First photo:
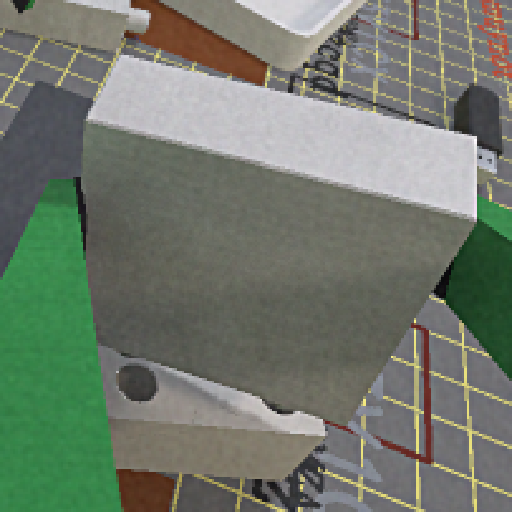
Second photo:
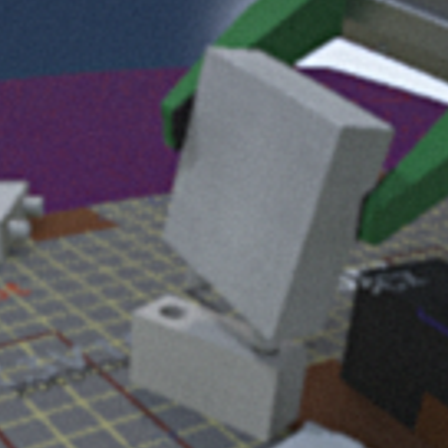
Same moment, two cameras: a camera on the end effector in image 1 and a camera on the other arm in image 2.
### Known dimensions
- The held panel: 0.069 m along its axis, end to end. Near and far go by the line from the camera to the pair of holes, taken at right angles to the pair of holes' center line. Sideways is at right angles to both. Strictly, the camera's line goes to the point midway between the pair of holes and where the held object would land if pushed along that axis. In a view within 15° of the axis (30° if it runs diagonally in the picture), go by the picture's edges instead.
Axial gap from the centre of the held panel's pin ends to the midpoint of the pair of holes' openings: 7.6 mm
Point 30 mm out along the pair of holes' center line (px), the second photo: (228, 233)
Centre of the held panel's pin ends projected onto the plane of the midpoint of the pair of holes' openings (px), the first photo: (193, 383)
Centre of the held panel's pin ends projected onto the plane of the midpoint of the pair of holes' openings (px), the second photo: (227, 333)
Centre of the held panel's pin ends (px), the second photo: (229, 310)

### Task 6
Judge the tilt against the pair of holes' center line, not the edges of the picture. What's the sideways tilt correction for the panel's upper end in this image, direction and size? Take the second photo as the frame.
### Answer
Left, 9°

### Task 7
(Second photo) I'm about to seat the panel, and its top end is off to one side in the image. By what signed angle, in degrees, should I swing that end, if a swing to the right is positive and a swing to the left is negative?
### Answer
-9°
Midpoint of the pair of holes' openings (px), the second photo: (218, 328)
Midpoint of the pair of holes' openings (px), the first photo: (209, 388)
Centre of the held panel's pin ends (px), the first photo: (204, 366)

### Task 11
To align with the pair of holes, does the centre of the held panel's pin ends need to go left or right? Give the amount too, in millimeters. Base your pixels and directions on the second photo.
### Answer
2.6 mm left
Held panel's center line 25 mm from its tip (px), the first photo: (225, 299)

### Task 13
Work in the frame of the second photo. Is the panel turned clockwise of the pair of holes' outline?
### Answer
Yes.

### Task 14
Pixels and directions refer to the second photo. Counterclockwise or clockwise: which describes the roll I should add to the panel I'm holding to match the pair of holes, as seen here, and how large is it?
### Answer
Counterclockwise, 21°.

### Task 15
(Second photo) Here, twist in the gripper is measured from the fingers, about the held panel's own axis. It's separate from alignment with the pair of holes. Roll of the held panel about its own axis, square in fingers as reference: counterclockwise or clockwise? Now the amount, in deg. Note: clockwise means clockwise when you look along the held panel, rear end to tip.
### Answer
21° clockwise

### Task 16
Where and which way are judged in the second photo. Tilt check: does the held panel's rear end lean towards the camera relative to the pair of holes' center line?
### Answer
Yes

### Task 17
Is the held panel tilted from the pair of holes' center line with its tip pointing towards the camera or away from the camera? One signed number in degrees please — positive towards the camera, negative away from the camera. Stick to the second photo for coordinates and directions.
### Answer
-5

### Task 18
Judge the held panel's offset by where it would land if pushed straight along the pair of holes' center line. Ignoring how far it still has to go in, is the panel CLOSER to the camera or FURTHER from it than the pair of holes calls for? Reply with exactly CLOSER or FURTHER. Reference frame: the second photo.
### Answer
CLOSER

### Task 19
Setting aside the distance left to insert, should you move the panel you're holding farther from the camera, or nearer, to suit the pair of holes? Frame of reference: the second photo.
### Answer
Farther
